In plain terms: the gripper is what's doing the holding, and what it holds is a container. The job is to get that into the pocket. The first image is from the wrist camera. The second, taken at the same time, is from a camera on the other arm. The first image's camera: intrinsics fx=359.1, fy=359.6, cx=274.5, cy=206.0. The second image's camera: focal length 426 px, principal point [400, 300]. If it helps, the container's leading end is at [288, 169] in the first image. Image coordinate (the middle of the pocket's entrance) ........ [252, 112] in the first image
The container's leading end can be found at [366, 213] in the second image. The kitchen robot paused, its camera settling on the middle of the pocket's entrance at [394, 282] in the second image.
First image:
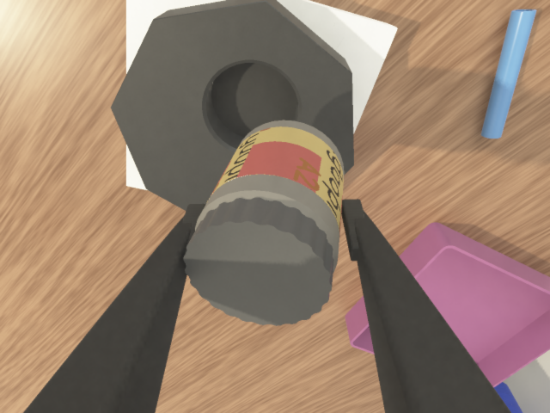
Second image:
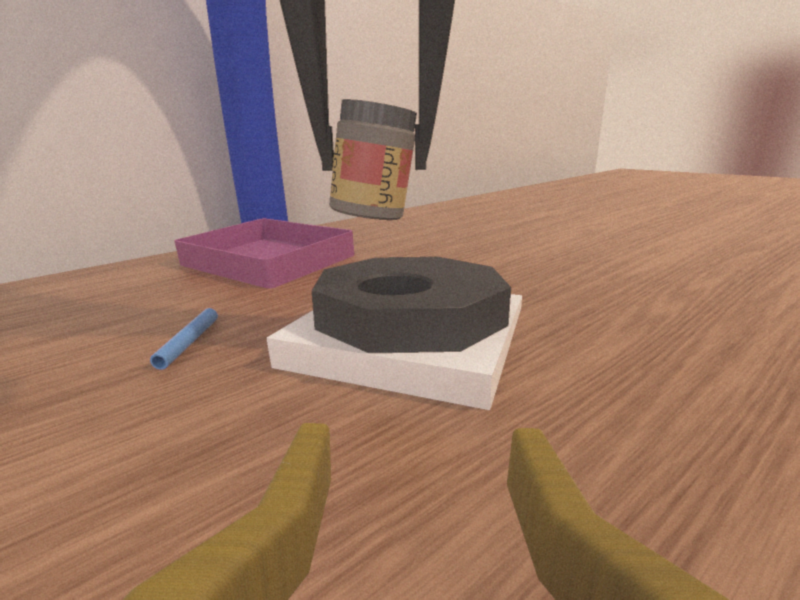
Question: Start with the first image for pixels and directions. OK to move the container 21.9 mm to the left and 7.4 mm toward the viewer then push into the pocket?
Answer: No. Tilt the container's rear end 9 degrees to the right, pivoting on its leading end. Then make that move, and push it straight in.
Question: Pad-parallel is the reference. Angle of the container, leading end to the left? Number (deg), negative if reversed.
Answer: -9
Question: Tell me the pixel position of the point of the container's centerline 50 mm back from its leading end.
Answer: [268, 238]
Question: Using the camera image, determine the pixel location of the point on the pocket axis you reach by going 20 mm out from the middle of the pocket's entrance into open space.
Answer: [249, 126]
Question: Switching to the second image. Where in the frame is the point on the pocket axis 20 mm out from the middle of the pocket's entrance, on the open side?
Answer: [394, 255]
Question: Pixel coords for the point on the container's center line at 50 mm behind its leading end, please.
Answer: [375, 139]
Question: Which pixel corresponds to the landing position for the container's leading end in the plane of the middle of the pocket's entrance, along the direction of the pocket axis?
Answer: [368, 278]
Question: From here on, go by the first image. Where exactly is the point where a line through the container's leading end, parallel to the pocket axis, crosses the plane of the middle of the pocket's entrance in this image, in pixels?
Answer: [288, 127]
